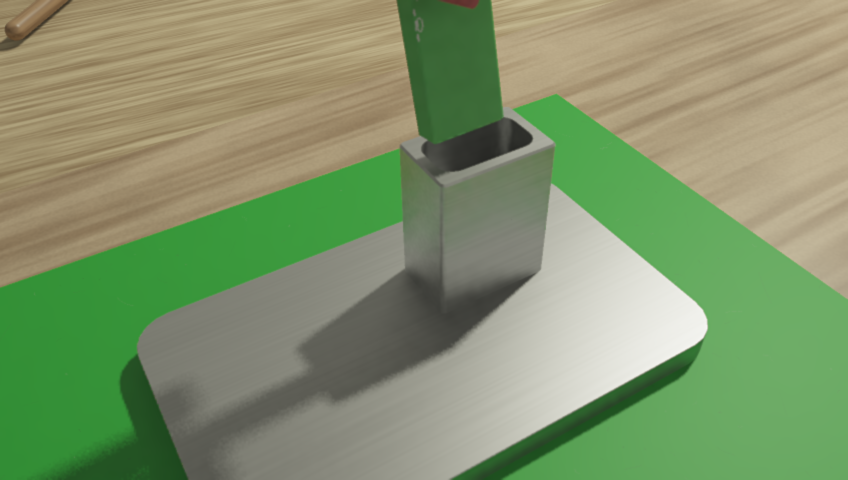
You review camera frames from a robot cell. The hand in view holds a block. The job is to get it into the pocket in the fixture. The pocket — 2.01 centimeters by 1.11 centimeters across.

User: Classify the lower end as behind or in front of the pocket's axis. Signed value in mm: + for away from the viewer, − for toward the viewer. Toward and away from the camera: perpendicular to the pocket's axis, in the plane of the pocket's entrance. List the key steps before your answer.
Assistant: Lower end at (461, 128), pocket at (477, 143)
Gap along the axis ≈ 4.6 mm
Pushed straight in, it lands at (461, 149)
Its miss has a component of 7.1 px toward the viewer
Scale that way ≈ 3.19 px/mm
Offset = 7.1 / 3.19 = 2.2 mm
Final answer: -2.2
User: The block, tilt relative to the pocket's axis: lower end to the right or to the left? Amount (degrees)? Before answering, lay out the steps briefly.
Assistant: Lower end at (461, 128)
20 mm back along its center line: (446, 13)
If it were straight, that would be at (463, 20)
The difference has a component of 18.1 px to the left
At about 6.28 px/mm, that's 18.1 / 6.28 = 2.9 mm
Its top leans asin(2.9 / 20) = 8° that way, so its lower end points to the right
Final answer: right, 8°
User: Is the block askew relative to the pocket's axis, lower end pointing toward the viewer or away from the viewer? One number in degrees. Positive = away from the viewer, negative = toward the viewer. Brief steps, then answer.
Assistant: If it were straight, the block would be seen about 57° from end-on
It's seen about 67° from end-on
Its top leans 67 - 57 = 10° away from the viewer, so its lower end points toward the viewer
Final answer: -10
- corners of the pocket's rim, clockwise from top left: (413, 145), (505, 113), (540, 141), (446, 176)
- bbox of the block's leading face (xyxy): [421, 112, 501, 144]
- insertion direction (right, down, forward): [0.01, 0.75, 0.66]
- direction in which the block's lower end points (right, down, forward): [0.15, 0.85, 0.51]
